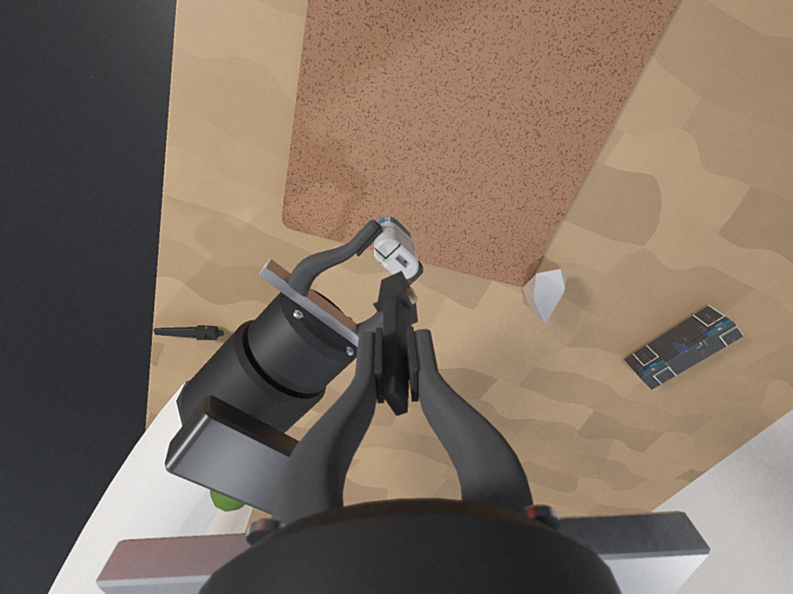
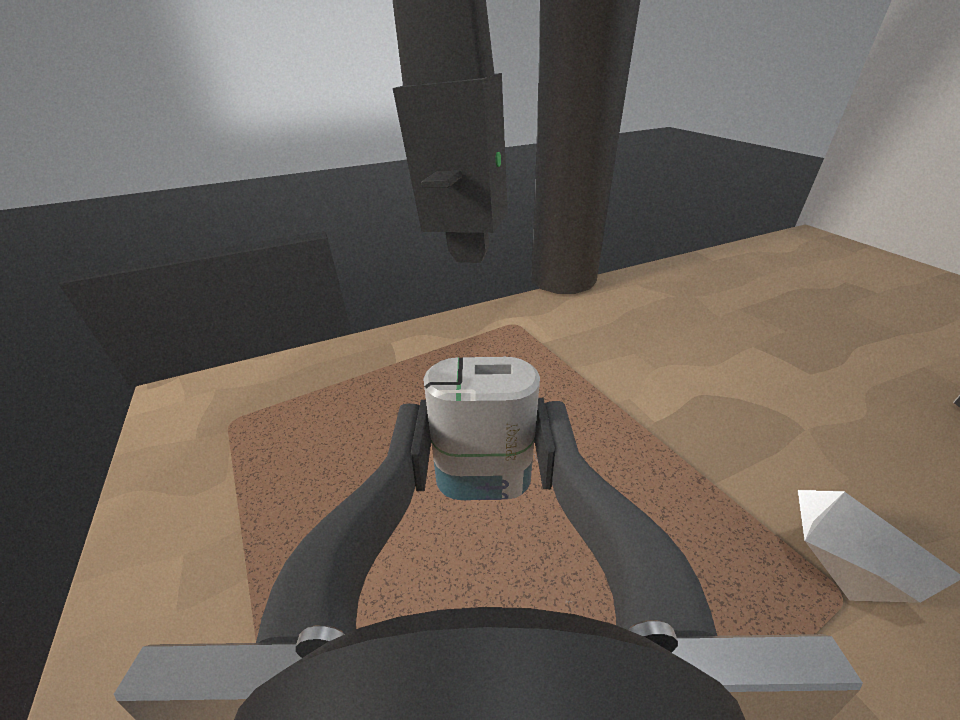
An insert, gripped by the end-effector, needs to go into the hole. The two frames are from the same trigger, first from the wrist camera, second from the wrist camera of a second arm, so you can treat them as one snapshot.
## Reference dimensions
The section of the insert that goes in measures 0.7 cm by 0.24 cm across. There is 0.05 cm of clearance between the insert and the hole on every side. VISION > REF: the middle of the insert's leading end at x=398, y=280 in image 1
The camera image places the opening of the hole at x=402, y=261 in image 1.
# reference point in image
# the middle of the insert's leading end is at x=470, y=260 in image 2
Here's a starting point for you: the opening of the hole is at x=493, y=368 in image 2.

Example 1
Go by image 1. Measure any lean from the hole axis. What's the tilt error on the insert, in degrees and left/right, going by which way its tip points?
2° right

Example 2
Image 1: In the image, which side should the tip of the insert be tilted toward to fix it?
Left

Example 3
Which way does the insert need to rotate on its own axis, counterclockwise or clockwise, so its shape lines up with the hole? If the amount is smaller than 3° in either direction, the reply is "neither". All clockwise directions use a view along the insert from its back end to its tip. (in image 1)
Counterclockwise

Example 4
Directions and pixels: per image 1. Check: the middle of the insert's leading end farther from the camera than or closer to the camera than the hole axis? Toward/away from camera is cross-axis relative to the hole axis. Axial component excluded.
Closer

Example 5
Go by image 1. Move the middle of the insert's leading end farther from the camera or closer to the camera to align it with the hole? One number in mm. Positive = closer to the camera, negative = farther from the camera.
-3

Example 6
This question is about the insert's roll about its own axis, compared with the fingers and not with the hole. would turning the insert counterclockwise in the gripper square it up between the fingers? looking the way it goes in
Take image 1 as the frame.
no

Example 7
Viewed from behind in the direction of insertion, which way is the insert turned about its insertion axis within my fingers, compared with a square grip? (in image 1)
Anticlockwise

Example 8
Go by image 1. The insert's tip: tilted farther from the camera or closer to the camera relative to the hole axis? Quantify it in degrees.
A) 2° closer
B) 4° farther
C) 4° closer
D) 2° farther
B

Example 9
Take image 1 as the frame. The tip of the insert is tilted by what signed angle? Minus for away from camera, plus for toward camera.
-4°
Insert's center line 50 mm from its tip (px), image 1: x=397, y=350
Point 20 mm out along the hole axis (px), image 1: x=405, y=281
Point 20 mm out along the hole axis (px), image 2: x=493, y=285
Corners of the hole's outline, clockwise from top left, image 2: x=474, y=364, x=511, y=363, x=512, y=373, x=474, y=374
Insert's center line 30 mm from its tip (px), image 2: x=446, y=59
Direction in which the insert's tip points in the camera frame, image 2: [0.10, 0.80, 0.59]
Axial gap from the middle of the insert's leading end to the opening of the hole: 25 mm
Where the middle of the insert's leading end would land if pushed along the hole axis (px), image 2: x=473, y=369
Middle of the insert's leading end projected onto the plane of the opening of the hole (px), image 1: x=396, y=256
